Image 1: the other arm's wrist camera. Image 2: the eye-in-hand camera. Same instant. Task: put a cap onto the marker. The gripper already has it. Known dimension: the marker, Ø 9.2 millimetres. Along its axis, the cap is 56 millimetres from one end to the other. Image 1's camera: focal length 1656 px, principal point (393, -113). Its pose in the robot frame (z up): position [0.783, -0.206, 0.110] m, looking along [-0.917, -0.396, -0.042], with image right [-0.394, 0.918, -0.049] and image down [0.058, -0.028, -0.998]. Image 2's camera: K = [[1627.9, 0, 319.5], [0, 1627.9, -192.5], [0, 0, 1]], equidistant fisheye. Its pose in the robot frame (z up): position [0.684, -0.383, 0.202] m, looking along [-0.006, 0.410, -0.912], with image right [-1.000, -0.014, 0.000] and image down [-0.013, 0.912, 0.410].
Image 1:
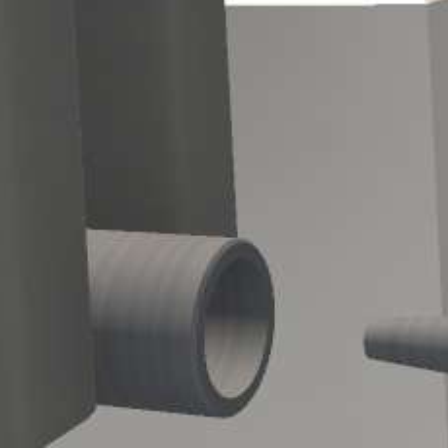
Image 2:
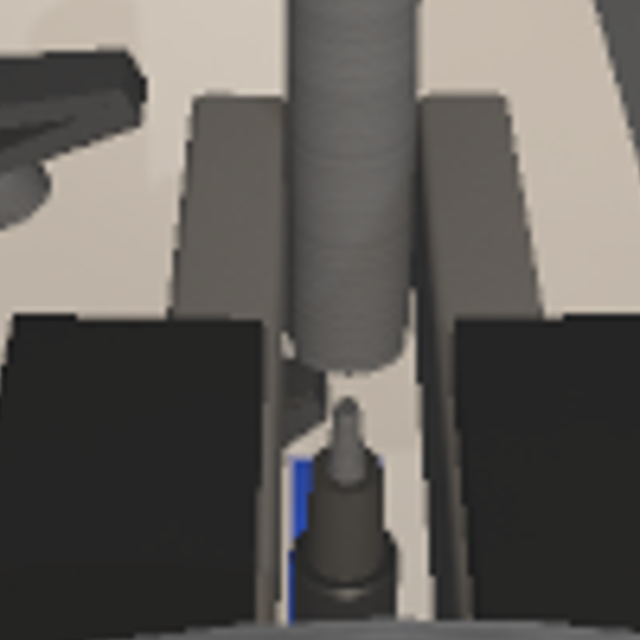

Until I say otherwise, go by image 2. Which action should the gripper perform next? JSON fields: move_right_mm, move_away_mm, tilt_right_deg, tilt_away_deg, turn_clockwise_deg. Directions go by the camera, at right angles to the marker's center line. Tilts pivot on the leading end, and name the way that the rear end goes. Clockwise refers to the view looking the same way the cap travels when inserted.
{"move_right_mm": 0.0, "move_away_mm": 0.0, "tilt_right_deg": 0, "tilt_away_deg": 0, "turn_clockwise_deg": 0}
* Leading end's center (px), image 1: (237, 327)
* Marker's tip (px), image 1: (371, 338)
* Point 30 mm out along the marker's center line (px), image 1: (12, 308)
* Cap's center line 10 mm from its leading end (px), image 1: (118, 317)
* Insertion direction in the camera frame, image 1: [0.92, -0.03, -0.38]
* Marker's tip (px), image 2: (347, 406)
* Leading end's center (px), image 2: (348, 337)
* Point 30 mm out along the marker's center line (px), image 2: (350, 194)
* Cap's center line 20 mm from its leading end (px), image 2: (350, 189)
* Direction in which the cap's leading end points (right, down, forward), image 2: [0.00, 0.91, 0.41]
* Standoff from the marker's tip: 11 mm
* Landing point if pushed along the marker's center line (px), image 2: (347, 406)
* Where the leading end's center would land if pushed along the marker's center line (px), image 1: (371, 338)
